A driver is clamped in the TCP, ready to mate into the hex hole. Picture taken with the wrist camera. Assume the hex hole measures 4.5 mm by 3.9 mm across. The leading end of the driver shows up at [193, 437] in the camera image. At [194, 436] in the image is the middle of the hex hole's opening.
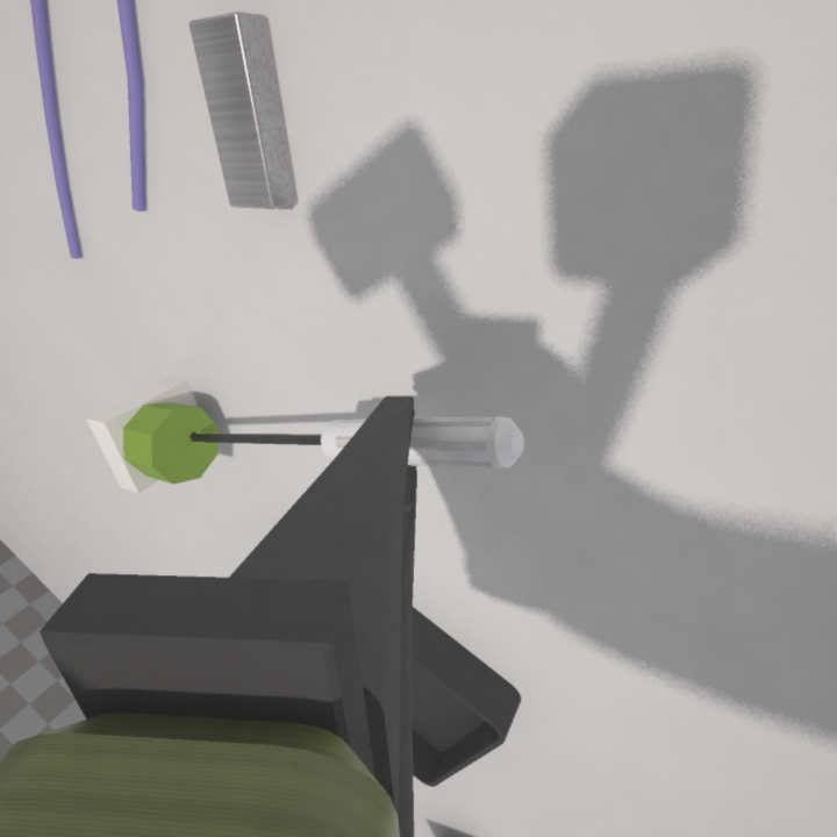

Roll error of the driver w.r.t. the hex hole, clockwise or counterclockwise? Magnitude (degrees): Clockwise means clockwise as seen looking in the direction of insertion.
Can't tell exactly from this view: somewhere between 27 deg clockwise and 10 deg counterclockwise. I'd look again from closer, or from another side.
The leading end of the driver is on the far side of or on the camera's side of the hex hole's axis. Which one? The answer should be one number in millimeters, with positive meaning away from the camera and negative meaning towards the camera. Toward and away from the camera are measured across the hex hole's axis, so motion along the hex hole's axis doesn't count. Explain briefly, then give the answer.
Tip at [193, 437], hex hole at [194, 436]
Gap along the axis ≈ 2.4 mm
Pushed straight in, it lands at [190, 437]
Its miss has a component of 4.2 px towards the camera
Scale that way ≈ 2.01 px/mm
Offset = 4.2 / 2.01 = 2.1 mm
So: -2.1
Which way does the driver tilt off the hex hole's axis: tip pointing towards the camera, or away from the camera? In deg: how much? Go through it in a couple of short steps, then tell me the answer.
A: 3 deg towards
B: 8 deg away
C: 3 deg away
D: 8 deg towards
If it were straight, the driver would be seen about 37° from end-on
It's seen about 29° from end-on
Its back end leans 37 - 29 = 8° towards the camera, so its tip points away from the camera
So: B
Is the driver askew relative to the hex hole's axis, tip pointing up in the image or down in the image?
Down
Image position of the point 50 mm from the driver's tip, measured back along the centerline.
[267, 438]
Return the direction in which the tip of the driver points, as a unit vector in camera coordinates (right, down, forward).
[-0.79, 0.02, 0.61]
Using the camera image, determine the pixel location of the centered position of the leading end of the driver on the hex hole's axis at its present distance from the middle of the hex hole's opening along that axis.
[198, 437]
